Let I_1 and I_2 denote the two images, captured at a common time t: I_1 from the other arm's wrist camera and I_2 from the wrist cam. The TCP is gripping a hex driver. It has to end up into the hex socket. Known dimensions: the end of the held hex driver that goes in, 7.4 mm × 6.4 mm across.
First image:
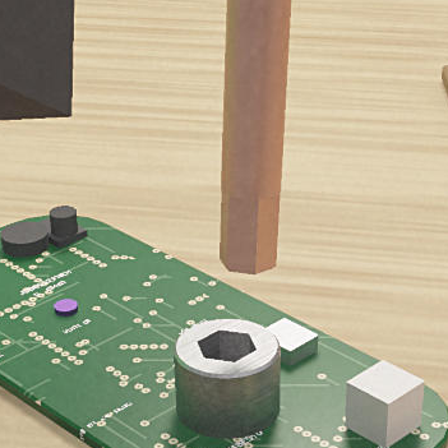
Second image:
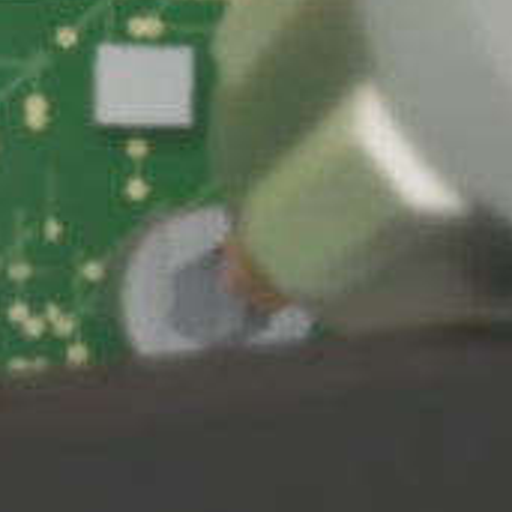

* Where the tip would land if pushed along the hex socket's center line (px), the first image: (248, 340)
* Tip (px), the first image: (247, 265)
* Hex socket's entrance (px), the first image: (226, 345)
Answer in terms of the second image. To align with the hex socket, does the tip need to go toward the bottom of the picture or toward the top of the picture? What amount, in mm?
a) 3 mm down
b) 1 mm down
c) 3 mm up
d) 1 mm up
a
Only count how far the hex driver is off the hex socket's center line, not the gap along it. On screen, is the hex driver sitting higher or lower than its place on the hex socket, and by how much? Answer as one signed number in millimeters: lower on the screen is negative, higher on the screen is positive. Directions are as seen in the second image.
+3 mm
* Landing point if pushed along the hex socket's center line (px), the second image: (237, 261)
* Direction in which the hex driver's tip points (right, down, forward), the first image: [-0.03, 0.89, 0.46]
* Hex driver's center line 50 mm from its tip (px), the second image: (424, 145)
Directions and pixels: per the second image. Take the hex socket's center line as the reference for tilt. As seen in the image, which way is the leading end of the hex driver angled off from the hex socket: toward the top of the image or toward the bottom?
bottom
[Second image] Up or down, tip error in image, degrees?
Down 8°
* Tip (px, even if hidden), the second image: (271, 263)
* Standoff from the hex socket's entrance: 11 mm
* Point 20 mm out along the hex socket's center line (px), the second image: (282, 307)
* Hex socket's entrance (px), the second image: (221, 300)
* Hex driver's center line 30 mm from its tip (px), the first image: (258, 21)
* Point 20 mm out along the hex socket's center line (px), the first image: (223, 207)
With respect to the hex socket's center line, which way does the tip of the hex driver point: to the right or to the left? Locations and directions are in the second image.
Right
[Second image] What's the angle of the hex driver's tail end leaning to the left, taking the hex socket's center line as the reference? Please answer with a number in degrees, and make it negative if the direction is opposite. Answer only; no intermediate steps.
3
